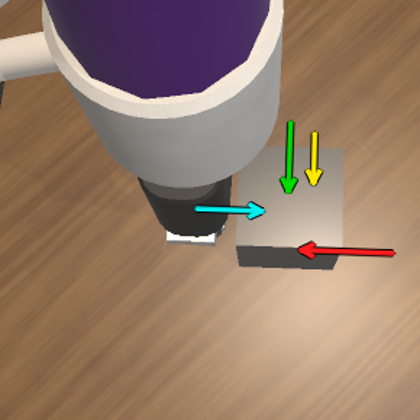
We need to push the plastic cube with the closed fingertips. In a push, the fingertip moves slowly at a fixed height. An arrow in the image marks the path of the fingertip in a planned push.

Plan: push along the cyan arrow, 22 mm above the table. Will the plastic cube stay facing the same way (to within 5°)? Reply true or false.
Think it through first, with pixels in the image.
The push goes from (197, 208) to (261, 211).
In the image, it goes mostly right.
The center of mass is at (288, 210).
The push's line passes through the center of mass.
Pushing right, through the center of mass, slides it with almost no turn.
Answer: true
